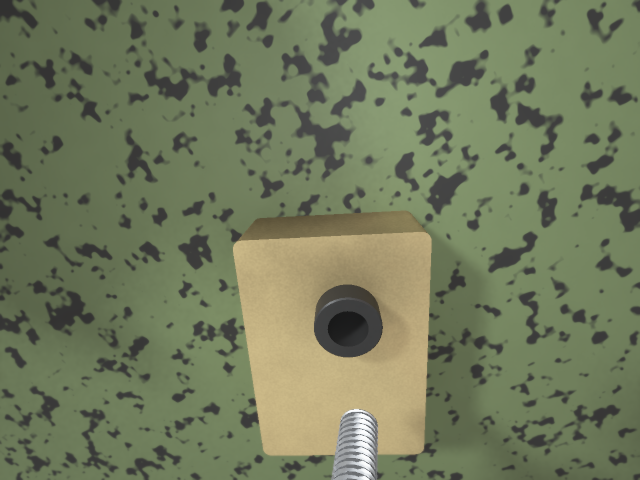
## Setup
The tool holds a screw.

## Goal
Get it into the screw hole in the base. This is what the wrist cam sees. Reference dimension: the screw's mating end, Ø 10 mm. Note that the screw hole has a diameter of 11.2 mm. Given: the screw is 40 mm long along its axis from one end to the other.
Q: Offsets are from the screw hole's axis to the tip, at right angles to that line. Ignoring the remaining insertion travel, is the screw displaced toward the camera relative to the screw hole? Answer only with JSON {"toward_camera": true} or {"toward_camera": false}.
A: {"toward_camera": false}

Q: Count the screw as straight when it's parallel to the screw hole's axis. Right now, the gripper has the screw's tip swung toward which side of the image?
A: Right

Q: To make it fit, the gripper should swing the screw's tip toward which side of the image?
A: Left

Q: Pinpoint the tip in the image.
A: (359, 422)

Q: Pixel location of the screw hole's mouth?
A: (348, 329)

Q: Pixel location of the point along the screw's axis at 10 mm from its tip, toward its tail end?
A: (356, 457)

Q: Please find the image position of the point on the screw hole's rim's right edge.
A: (368, 328)

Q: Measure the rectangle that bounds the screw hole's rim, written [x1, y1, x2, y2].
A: [327, 311, 368, 346]

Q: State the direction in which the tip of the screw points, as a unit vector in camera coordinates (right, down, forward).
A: [0.17, -0.31, 0.93]

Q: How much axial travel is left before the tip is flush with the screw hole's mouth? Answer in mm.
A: 12 mm

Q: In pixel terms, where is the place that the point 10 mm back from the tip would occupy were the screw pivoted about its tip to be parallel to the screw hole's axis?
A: (361, 458)

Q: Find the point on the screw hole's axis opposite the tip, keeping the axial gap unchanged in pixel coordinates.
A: (349, 356)

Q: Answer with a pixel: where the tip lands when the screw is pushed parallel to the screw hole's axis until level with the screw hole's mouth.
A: (356, 390)

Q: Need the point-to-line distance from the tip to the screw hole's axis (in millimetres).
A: 21

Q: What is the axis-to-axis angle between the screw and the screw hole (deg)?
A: 7
